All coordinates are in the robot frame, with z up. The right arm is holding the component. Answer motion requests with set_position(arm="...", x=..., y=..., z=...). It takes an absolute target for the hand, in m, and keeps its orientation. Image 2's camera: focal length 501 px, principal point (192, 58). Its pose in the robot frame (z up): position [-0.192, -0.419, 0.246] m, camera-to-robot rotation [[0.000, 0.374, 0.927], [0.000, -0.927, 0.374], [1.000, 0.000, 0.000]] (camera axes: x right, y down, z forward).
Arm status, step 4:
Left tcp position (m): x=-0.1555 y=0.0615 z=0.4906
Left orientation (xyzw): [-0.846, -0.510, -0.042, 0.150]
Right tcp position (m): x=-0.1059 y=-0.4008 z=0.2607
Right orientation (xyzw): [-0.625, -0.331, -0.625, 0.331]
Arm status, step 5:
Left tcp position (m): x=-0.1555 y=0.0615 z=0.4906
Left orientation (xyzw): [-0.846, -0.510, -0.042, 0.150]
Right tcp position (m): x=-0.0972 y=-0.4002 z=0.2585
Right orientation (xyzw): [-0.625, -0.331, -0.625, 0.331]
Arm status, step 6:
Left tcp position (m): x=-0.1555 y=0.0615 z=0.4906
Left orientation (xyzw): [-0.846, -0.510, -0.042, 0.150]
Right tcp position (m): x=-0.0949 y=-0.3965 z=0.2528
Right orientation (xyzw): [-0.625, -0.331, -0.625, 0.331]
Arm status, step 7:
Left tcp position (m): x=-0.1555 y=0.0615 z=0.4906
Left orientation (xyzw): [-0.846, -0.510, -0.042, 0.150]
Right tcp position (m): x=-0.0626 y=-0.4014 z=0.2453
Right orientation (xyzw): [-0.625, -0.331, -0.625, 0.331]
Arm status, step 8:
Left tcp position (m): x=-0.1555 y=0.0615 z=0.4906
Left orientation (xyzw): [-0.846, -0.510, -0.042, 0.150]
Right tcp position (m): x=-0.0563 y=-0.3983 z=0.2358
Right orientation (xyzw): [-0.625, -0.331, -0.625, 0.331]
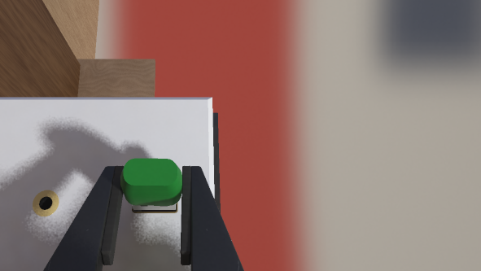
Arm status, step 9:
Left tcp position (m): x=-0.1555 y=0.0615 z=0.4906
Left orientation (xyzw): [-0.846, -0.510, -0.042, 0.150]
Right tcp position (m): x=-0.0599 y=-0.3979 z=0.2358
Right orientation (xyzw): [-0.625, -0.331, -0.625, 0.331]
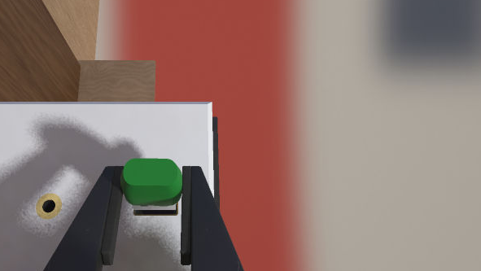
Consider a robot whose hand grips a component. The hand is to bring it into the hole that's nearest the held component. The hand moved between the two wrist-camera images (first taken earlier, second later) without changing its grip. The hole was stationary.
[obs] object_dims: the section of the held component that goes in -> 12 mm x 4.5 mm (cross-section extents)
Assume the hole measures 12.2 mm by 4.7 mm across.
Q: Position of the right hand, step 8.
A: x=-0.0563 y=-0.3983 z=0.2358
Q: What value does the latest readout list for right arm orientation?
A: [-0.625, -0.331, -0.625, 0.331]
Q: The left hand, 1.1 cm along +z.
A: set_position(arm="left", x=-0.1555, y=0.0615, z=0.5016)
